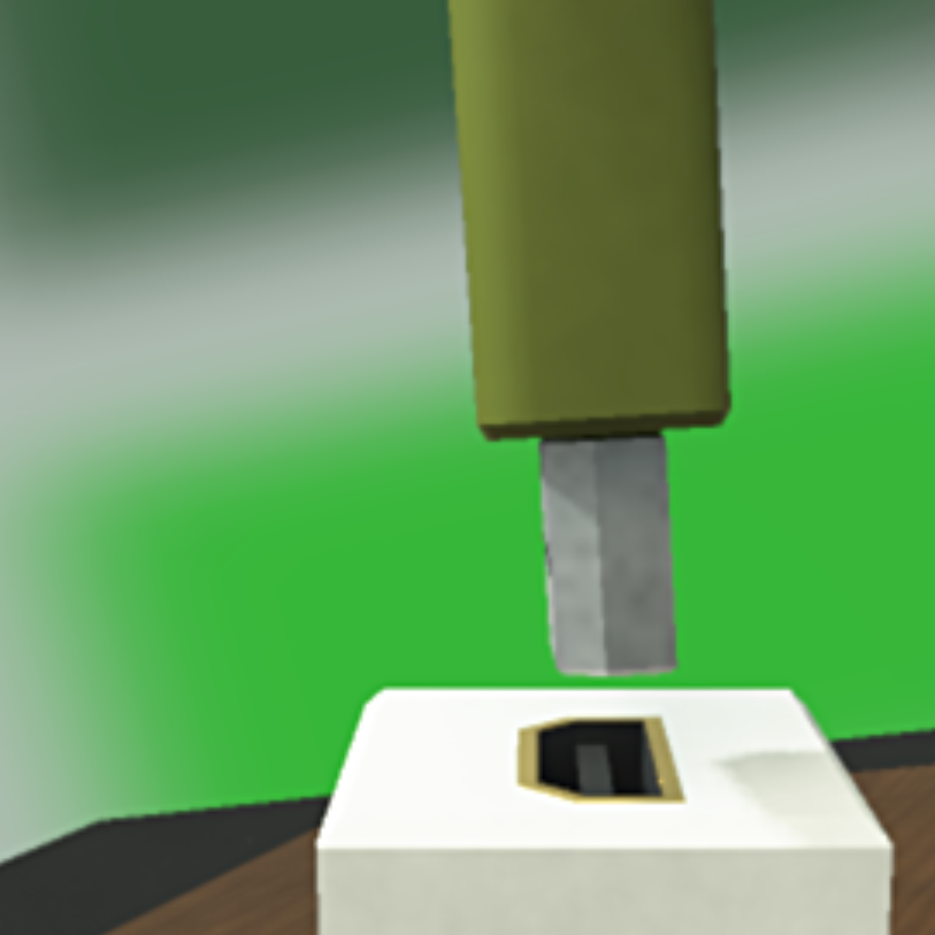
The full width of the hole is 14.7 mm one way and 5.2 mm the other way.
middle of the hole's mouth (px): x=594, y=756
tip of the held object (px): x=608, y=656
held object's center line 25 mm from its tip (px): x=572, y=12
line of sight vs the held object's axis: 84°
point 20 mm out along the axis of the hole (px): x=598, y=291
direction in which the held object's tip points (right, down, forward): [0.06, 0.98, 0.19]
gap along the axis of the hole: 5.6 mm
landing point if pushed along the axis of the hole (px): x=607, y=789
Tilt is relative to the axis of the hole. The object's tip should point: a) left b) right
a
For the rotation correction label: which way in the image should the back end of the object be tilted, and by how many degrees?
Right, 4°
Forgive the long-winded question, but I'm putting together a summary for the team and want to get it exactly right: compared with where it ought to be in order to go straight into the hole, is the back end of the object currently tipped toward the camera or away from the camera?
Away
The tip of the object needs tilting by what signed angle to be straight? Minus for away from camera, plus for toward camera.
-4°
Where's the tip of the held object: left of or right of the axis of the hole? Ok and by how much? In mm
right, 0.5 mm
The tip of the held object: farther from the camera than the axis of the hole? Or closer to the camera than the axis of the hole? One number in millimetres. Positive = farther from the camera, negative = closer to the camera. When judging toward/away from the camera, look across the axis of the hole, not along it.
-5.8
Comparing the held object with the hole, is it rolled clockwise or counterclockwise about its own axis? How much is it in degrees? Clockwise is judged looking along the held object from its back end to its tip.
counterclockwise, 1°
